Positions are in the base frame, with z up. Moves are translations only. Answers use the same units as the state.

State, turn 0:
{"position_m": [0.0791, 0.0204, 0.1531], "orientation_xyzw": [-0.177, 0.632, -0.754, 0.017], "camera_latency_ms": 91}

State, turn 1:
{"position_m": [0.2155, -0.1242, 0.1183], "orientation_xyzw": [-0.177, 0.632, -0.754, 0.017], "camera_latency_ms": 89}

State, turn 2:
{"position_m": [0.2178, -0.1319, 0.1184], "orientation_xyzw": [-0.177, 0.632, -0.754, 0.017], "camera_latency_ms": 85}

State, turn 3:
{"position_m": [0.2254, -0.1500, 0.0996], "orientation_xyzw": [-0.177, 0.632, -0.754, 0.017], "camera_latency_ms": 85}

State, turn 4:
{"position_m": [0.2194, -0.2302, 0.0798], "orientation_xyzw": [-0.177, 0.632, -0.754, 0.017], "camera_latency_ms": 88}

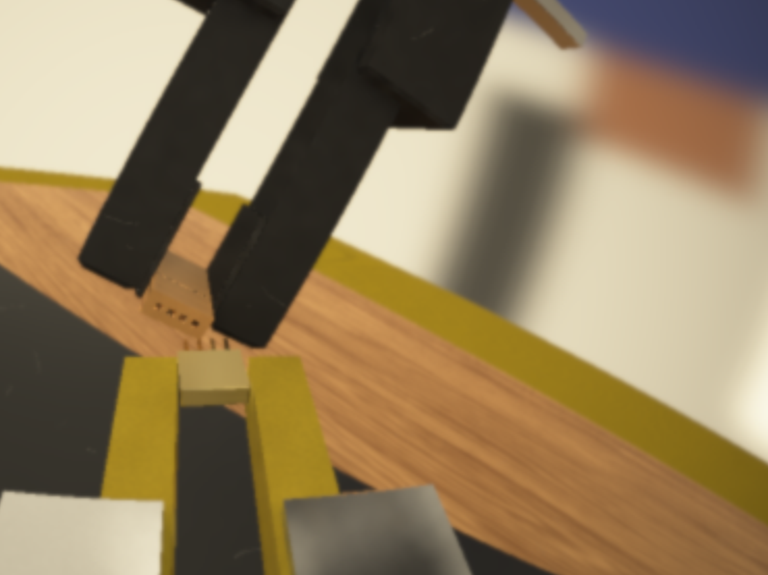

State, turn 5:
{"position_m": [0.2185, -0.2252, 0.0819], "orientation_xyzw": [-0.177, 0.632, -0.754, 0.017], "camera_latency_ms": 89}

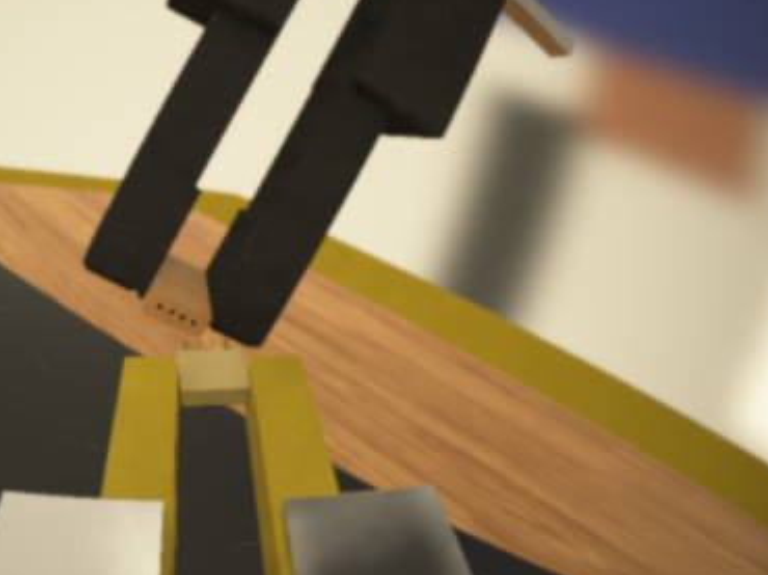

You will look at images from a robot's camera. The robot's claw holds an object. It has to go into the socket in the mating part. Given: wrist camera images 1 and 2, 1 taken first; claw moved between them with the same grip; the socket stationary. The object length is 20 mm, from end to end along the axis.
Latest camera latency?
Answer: 89 ms
